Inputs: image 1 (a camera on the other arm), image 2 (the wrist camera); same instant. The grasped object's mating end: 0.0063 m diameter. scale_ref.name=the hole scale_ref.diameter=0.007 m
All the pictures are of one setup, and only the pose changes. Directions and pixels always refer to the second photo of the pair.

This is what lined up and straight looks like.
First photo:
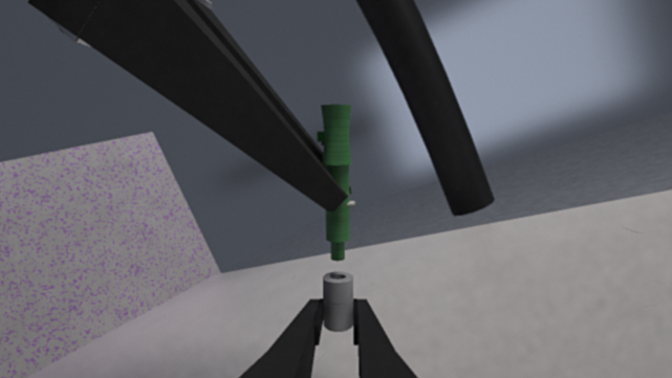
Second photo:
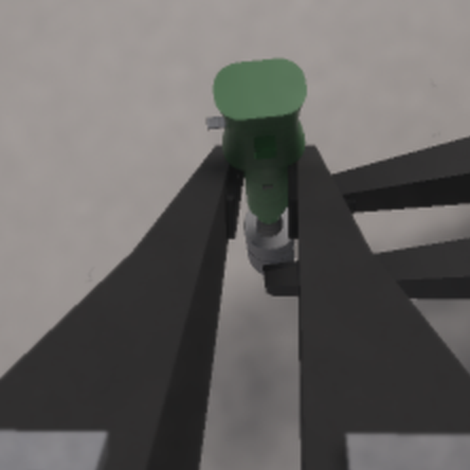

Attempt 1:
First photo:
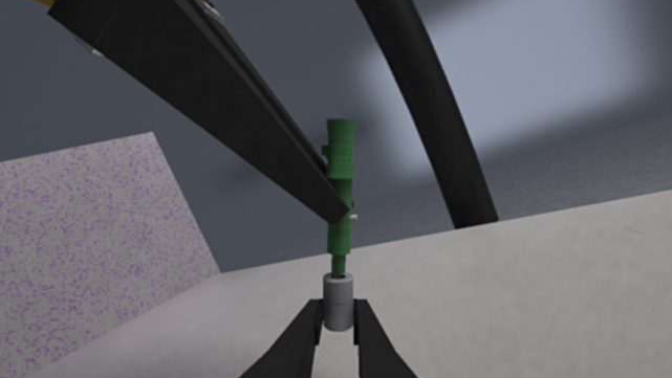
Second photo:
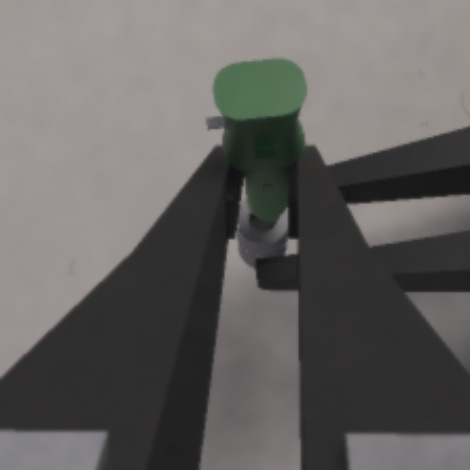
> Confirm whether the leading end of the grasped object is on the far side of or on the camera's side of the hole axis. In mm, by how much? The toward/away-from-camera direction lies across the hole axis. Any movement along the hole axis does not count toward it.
0.4 mm to the far side
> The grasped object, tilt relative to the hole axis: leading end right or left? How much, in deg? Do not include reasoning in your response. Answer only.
3 degrees right
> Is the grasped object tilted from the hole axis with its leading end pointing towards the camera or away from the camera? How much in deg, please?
1 degree towards
